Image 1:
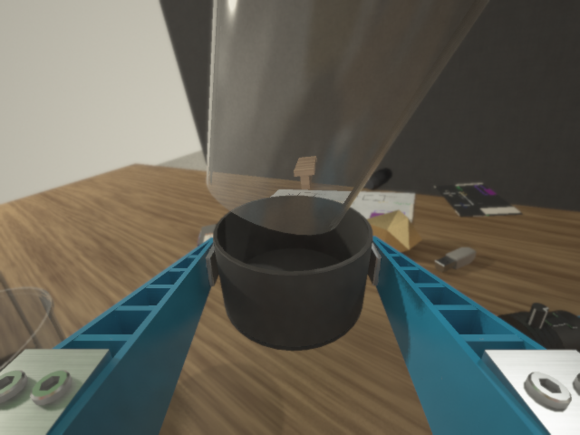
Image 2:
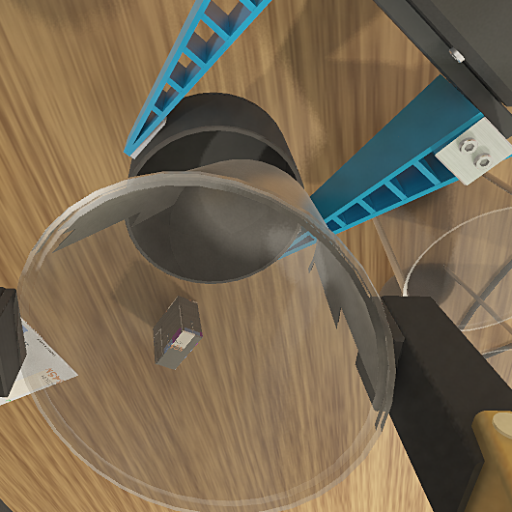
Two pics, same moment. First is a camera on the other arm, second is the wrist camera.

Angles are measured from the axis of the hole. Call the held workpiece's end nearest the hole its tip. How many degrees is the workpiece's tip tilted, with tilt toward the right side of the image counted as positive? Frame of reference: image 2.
11°

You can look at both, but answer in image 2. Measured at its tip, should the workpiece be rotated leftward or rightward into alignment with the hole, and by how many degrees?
Leftward, 11°

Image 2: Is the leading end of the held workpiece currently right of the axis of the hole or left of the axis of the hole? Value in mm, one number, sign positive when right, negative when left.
+8.2

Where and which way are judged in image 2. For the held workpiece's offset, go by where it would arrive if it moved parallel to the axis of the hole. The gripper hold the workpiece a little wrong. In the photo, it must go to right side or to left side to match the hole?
Left side

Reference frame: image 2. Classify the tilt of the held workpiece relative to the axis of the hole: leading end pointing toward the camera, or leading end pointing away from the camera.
Away

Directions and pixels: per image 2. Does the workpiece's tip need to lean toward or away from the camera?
It needs to lean toward the camera.
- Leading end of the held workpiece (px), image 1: (276,193)
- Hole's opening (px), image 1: (292,224)
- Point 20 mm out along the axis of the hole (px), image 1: (291,178)
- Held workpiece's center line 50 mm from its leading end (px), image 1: (327,40)
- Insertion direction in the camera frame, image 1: [0.02, 0.89, 0.46]
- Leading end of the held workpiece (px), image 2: (240,235)
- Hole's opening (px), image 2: (213,213)
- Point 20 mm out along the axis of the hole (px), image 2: (216,243)
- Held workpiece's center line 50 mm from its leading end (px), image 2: (214,296)
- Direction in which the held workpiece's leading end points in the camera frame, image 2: [0.28, -0.33, 0.90]
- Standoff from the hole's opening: 16.2 mm
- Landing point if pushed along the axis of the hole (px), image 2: (236,211)
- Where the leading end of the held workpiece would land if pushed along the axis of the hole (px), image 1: (277,231)

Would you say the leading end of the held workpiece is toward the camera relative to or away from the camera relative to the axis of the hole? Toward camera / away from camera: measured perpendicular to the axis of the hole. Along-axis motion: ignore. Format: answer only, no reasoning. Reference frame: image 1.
Toward

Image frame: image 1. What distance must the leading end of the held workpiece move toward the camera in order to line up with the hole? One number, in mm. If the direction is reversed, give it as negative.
-5.6
